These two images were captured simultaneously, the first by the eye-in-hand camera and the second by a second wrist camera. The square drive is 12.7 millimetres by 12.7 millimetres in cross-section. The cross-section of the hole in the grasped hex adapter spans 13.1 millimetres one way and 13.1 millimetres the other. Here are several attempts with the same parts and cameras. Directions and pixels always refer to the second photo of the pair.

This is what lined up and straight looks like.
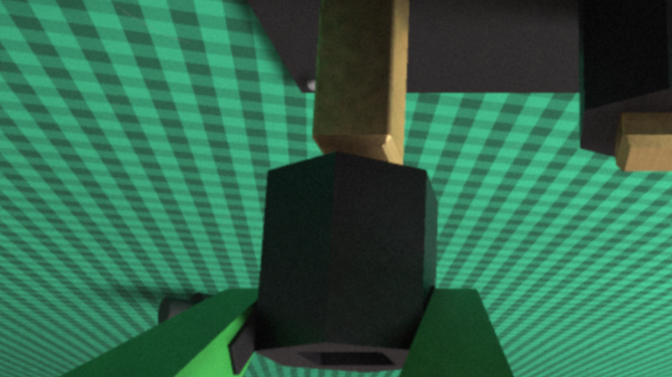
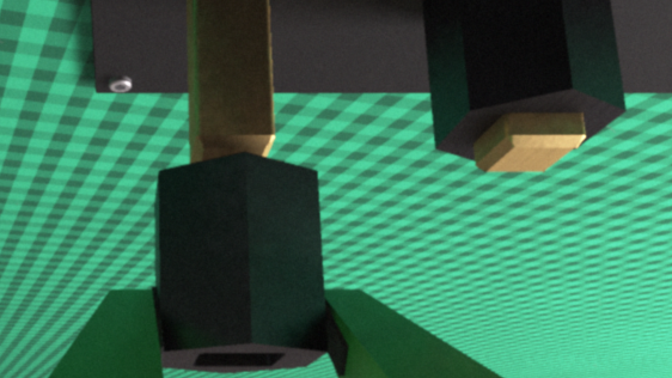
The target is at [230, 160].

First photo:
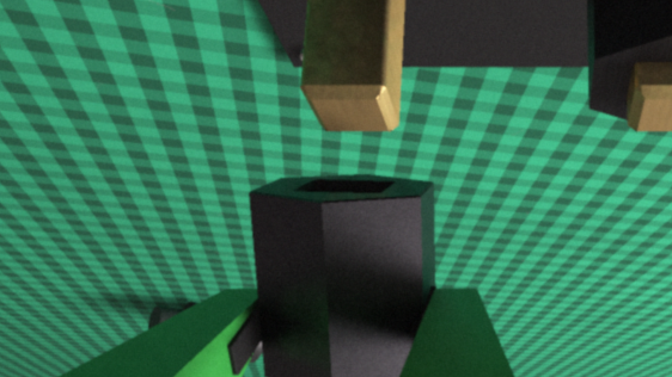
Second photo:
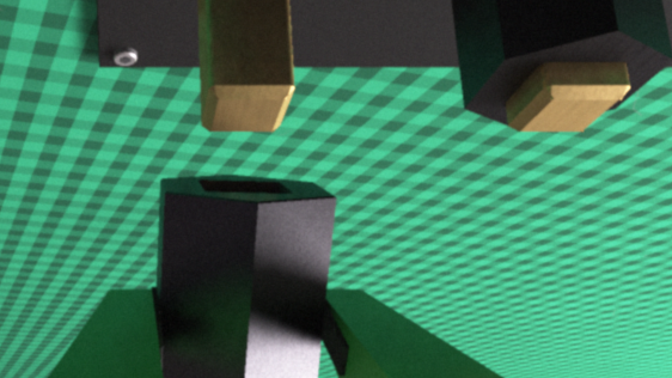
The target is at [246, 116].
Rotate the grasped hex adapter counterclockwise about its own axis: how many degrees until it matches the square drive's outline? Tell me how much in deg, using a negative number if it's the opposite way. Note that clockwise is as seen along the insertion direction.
0.0

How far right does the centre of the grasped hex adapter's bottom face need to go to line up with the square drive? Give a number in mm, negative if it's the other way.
0.8

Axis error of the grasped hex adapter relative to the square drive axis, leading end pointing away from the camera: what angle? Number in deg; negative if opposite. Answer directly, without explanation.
-31.6

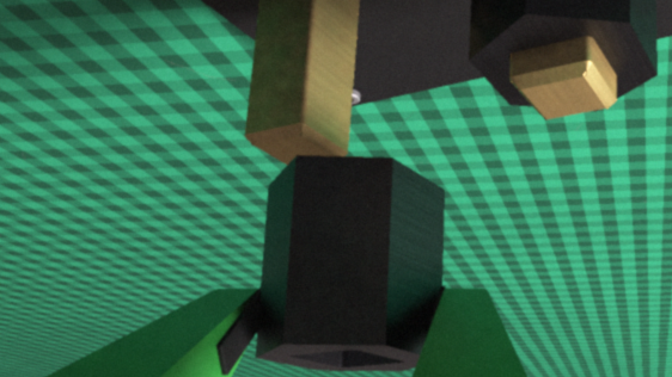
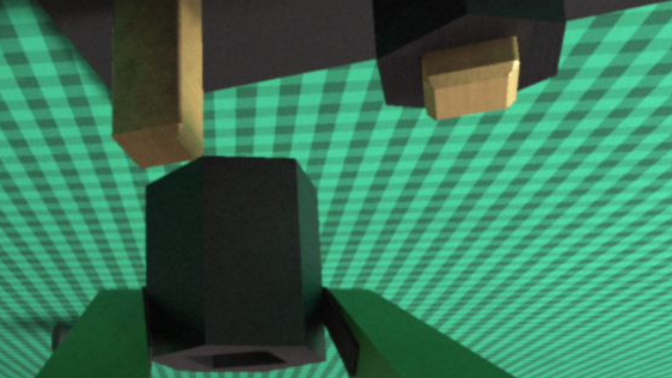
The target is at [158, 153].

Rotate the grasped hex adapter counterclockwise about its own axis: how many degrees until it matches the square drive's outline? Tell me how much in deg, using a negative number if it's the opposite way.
-2.9

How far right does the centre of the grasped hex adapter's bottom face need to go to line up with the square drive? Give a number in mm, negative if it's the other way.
-12.3

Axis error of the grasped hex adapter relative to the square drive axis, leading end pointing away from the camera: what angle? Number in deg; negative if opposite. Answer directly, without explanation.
-1.7

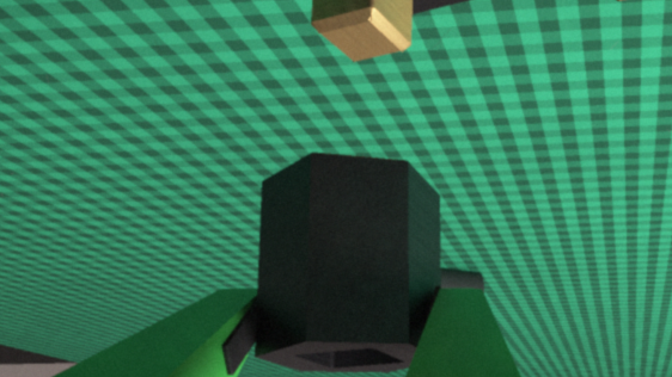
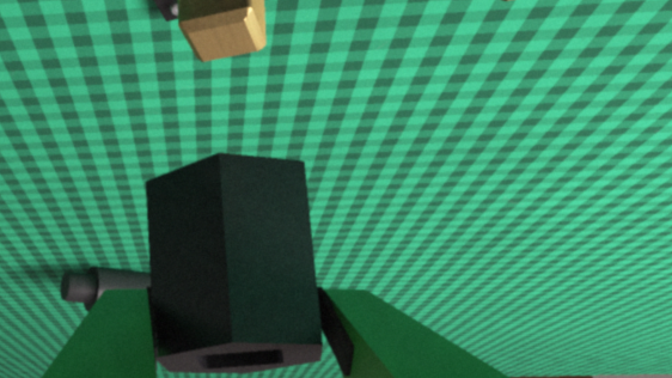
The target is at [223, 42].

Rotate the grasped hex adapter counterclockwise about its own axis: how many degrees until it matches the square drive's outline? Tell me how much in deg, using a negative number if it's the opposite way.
9.1

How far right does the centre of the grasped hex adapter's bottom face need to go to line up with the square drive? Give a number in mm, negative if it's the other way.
0.0

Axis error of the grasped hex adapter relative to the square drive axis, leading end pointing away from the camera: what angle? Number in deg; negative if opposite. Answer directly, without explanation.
0.6

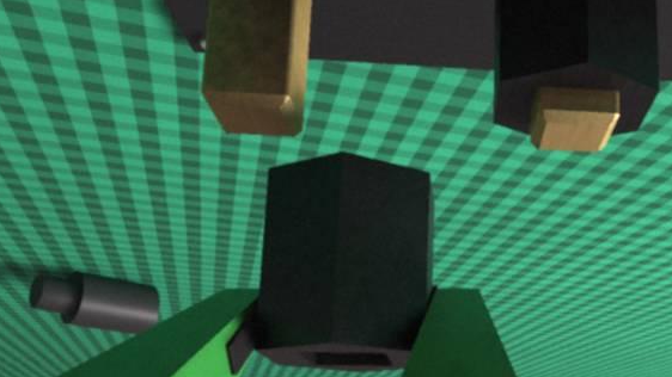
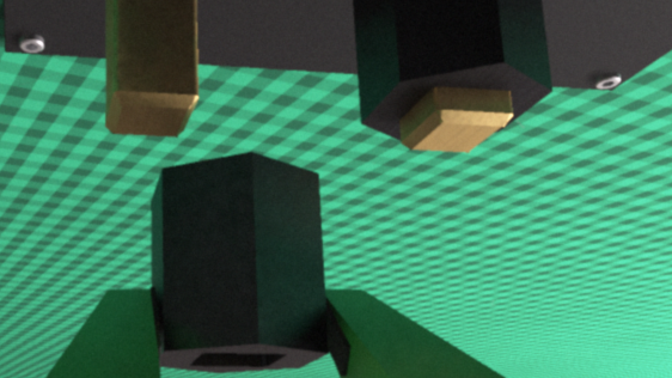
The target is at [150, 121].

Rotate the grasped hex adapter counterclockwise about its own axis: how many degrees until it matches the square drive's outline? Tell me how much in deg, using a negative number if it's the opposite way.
-2.3

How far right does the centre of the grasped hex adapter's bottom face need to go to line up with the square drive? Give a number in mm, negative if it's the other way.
-12.5

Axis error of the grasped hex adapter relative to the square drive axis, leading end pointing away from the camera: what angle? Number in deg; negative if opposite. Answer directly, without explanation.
0.0
